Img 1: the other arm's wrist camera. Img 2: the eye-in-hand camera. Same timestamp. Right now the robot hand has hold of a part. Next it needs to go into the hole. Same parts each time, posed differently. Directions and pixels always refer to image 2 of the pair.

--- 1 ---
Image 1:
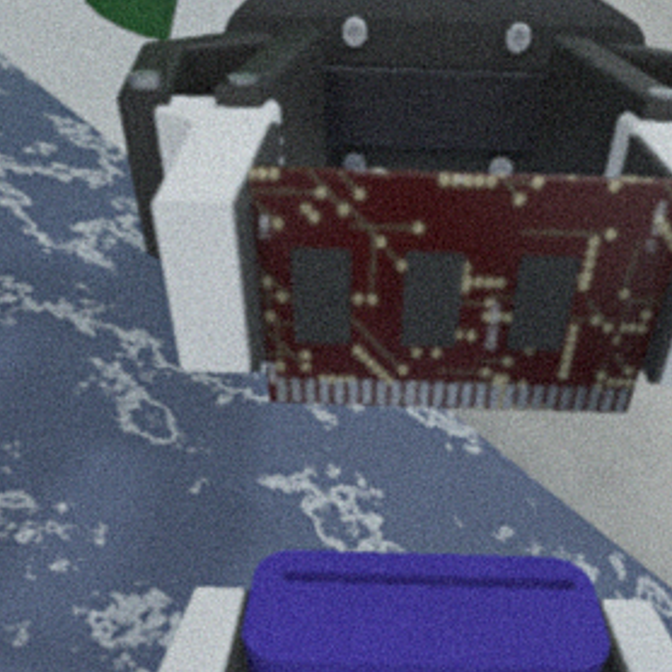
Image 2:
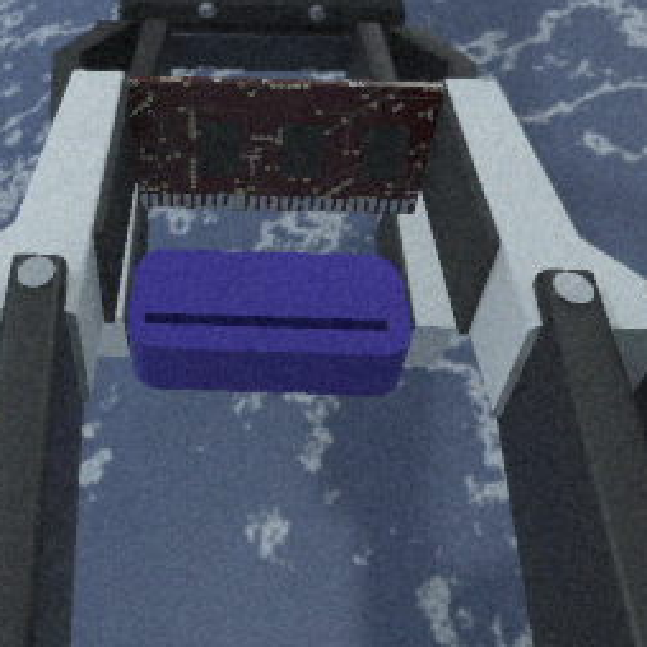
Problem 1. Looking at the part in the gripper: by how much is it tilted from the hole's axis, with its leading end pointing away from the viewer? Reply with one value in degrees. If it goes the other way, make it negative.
0

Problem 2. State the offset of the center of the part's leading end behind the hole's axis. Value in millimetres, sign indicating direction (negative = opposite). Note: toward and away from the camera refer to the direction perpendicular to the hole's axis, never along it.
0.0

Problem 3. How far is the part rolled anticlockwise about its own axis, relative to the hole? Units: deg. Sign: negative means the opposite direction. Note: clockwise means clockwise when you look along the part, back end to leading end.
0
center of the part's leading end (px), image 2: [275, 208]

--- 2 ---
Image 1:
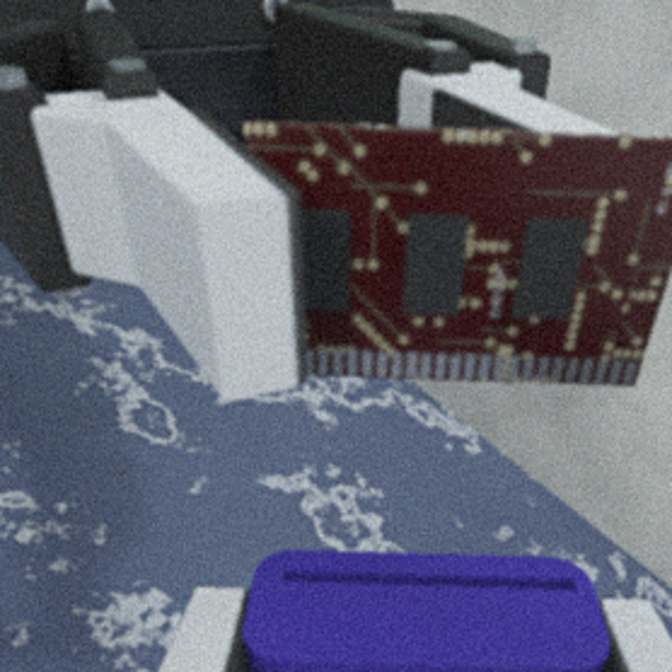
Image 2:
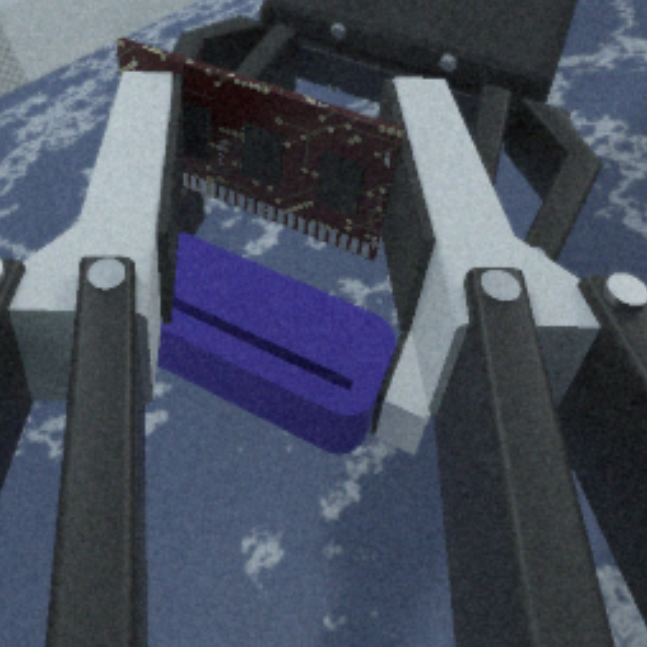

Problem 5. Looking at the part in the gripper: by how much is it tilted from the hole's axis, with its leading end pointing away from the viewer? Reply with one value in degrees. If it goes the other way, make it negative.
0

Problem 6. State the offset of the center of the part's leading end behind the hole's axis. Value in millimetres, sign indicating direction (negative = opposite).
0.0

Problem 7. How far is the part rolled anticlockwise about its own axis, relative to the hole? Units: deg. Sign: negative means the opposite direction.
0
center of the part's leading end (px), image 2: [244, 207]

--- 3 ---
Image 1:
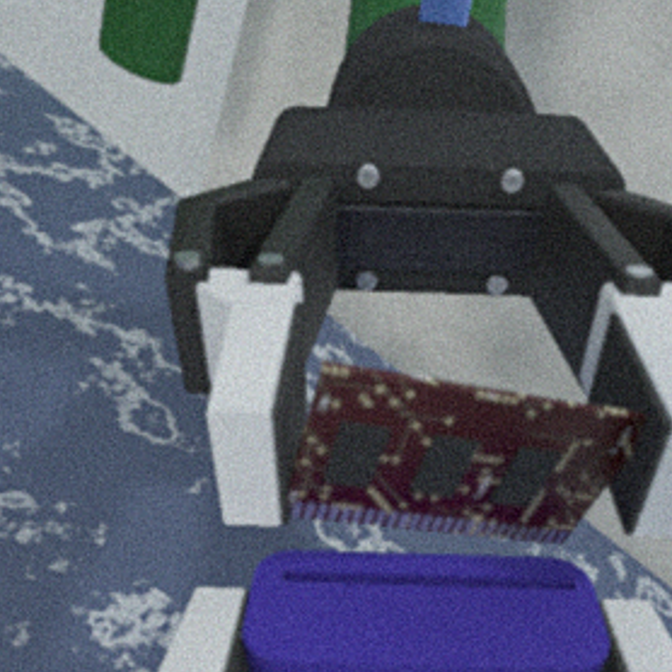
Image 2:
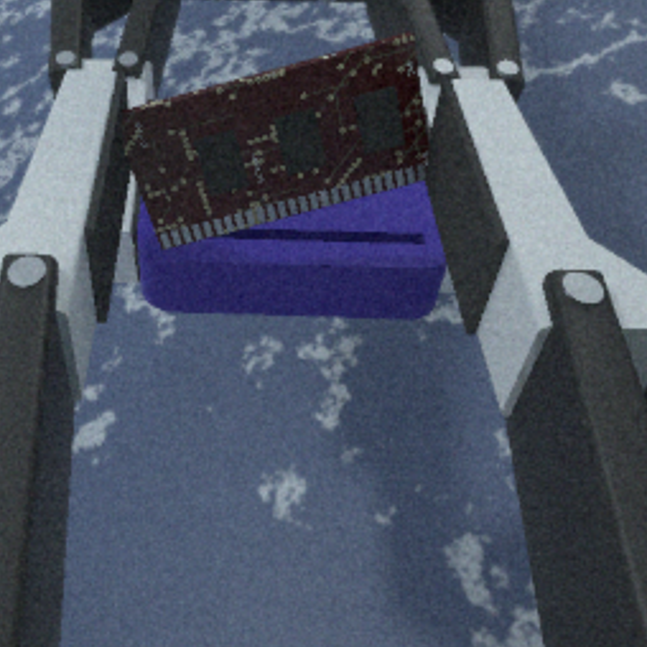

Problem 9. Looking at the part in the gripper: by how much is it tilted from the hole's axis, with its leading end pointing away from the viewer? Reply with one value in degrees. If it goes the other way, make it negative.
-5

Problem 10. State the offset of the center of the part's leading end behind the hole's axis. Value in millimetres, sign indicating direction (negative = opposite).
-2.9

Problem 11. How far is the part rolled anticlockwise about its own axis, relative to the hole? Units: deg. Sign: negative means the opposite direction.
9
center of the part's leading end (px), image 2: [296, 212]
